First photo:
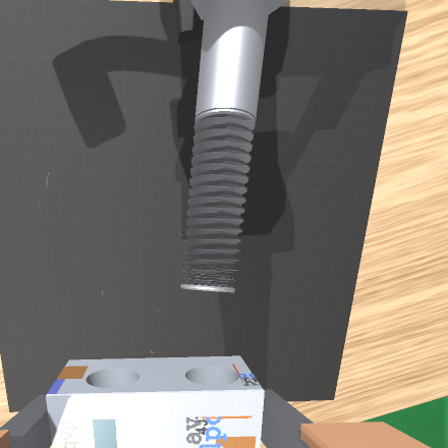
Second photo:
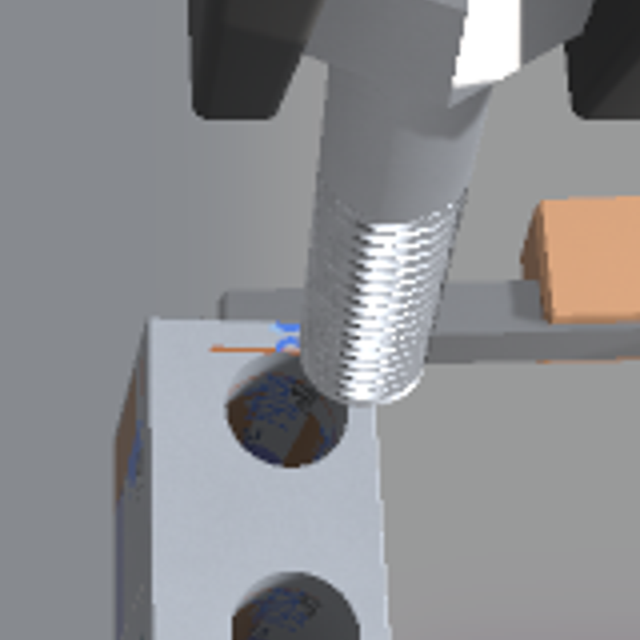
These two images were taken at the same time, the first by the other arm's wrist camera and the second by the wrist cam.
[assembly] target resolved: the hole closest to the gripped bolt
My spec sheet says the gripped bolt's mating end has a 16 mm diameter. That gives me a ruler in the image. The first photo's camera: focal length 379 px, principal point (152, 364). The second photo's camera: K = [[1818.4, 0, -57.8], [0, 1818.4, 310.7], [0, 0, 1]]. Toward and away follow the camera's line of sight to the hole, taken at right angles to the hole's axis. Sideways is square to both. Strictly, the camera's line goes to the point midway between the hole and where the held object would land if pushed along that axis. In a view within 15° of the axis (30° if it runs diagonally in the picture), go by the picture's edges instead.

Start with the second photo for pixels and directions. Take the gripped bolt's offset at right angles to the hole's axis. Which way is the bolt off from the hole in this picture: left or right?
right
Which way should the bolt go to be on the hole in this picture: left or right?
left
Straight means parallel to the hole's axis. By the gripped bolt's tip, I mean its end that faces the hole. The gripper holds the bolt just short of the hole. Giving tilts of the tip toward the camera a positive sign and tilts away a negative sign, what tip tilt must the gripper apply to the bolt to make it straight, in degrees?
-1.6°
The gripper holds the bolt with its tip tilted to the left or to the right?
The tip is tilted to the right.
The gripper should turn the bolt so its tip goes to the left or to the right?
So the tip goes to the left.
